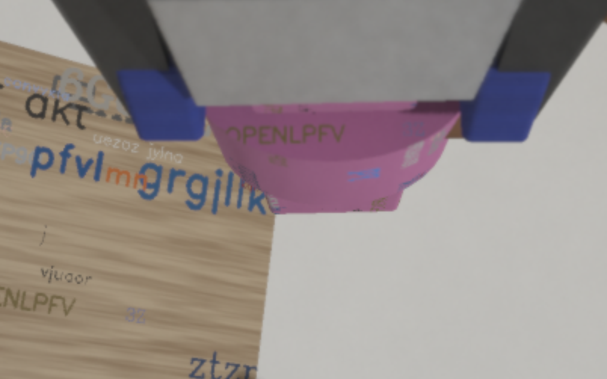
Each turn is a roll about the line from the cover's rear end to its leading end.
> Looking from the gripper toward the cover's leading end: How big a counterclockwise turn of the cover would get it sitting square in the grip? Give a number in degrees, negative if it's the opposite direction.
-2
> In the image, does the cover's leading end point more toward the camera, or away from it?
away
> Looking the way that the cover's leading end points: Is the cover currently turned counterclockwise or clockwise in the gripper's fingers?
counterclockwise
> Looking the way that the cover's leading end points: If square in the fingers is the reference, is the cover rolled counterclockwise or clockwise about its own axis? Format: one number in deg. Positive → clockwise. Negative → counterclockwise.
-2
